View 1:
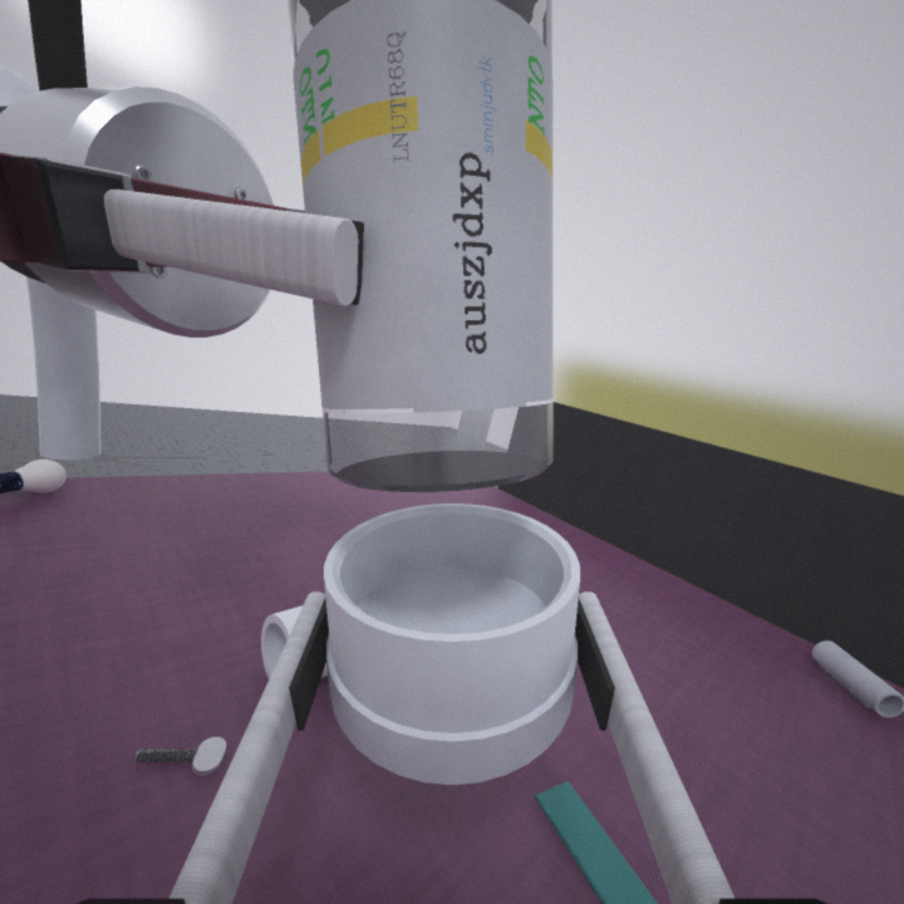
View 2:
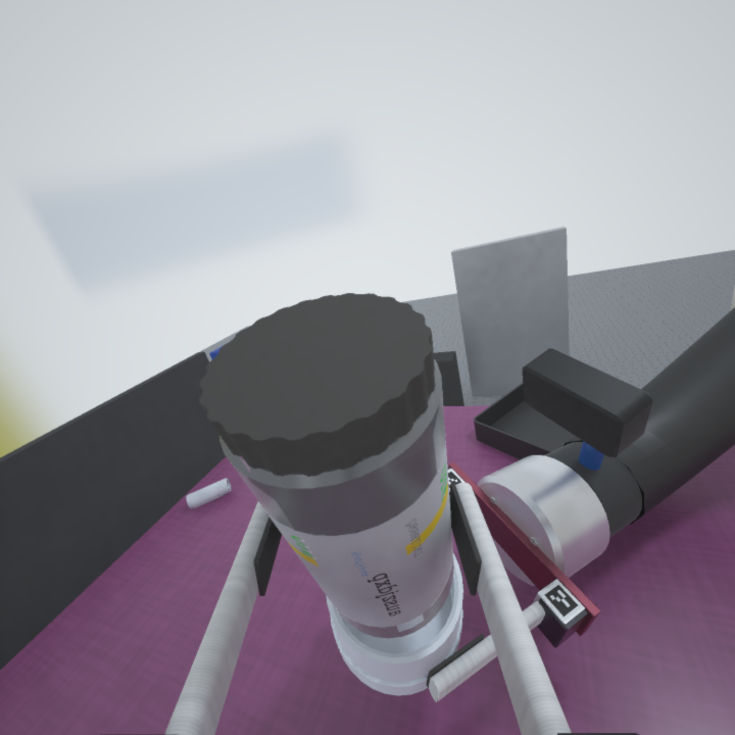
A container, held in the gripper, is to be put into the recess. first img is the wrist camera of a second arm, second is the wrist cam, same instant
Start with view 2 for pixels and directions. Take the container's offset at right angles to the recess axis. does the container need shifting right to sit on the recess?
yes
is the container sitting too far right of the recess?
no
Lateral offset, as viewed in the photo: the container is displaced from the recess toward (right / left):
Left
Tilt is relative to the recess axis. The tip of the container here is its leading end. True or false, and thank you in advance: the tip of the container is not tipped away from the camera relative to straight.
False
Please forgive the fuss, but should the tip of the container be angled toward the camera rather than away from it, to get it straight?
Yes
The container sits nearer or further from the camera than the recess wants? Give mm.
Nearer, 4 mm.
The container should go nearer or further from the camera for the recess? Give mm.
Further, 4 mm.
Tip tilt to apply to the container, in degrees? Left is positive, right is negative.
+5.9°
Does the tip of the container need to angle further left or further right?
Further left
